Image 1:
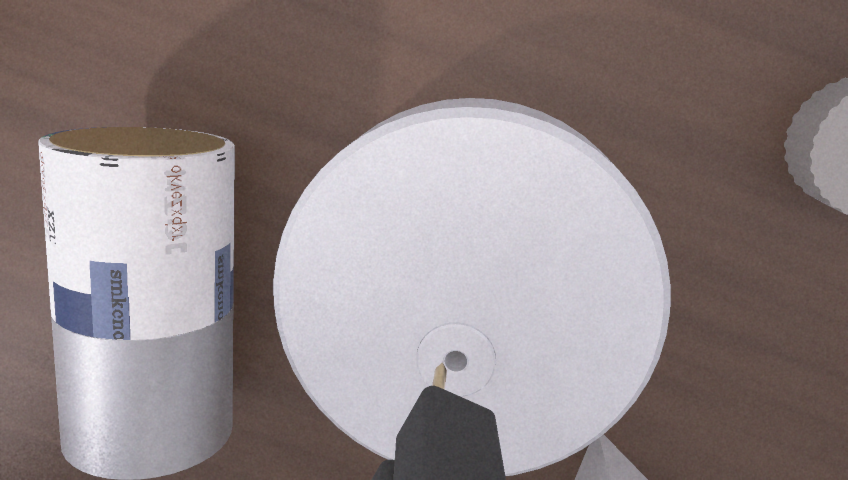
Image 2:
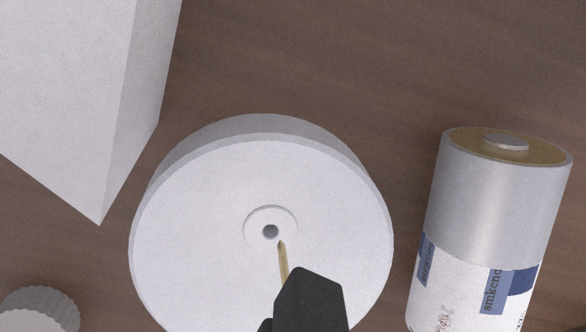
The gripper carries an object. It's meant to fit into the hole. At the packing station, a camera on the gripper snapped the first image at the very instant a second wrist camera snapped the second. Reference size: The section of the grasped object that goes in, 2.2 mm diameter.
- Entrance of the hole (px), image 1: [455, 362]
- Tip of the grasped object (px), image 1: [442, 363]
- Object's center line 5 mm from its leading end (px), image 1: [440, 375]
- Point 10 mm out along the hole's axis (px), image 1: [452, 388]
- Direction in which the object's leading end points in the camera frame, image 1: [0.09, -0.28, 0.96]
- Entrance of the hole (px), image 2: [270, 231]
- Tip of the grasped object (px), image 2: [280, 239]
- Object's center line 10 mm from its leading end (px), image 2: [283, 260]
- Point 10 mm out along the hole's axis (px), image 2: [272, 252]
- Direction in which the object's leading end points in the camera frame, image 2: [-0.09, -0.37, 0.93]
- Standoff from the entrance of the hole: 2.7 mm
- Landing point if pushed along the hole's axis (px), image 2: [279, 234]
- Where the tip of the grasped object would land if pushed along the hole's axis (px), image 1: [443, 356]
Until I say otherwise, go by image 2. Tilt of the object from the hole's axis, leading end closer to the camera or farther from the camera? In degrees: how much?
0°
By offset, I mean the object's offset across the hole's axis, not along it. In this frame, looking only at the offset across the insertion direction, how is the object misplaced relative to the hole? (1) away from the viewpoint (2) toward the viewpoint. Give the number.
1
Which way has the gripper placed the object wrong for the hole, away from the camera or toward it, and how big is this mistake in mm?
Away from the camera, 1.2 mm.
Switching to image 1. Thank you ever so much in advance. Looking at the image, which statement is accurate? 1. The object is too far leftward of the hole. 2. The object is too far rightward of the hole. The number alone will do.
1
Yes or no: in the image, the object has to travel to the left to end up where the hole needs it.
No
